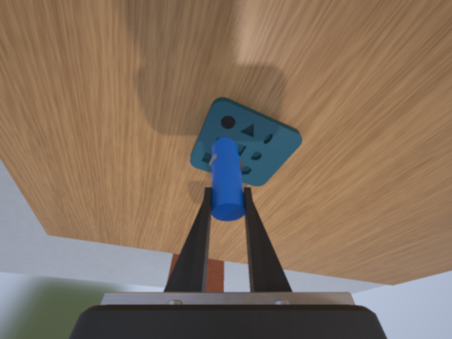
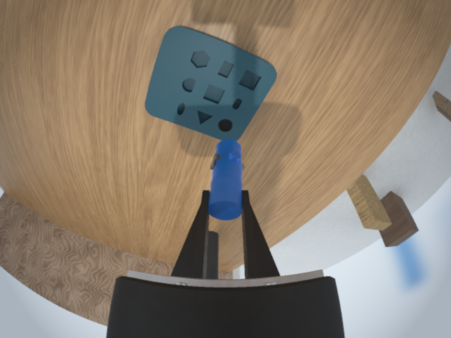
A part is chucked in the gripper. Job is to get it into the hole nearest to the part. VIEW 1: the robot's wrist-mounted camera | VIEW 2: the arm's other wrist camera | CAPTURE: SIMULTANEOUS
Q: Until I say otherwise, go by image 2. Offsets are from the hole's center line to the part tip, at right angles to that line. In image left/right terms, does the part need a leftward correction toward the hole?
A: Yes
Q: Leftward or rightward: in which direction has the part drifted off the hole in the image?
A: Rightward
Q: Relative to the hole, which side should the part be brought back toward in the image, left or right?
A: Left
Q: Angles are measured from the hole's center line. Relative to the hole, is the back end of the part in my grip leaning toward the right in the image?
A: No
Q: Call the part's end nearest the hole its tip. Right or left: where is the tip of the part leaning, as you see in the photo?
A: right
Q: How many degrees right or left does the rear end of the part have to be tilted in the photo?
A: 3° right.
